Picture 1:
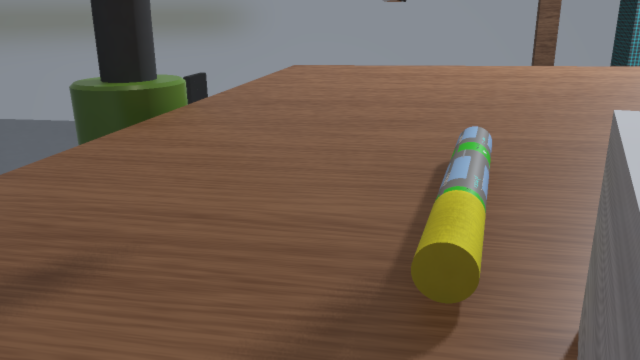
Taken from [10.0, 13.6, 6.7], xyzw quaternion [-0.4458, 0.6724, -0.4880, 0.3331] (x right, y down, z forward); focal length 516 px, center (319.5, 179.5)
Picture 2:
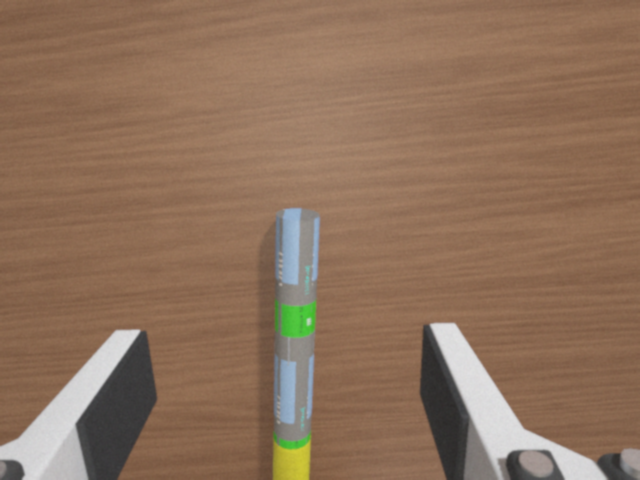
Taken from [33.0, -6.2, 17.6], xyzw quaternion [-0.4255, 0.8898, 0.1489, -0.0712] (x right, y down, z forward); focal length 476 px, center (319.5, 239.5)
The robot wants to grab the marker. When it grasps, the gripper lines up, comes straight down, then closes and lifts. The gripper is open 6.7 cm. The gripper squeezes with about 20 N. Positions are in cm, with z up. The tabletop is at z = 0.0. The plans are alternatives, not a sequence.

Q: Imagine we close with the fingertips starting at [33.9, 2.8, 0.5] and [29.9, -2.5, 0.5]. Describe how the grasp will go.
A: A finger hits the marker on the way in.

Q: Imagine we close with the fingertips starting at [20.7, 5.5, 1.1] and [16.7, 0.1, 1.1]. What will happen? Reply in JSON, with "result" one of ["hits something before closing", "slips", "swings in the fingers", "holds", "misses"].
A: {"result": "hits something before closing"}

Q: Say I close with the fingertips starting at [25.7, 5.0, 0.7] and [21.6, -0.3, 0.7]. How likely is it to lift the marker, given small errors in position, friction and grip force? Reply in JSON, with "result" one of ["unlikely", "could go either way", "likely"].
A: {"result": "likely"}

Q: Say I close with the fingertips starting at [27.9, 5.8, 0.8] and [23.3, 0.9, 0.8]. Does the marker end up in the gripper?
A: Yes.

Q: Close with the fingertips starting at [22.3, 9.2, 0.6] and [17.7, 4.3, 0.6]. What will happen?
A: A finger hits the box on the way in.
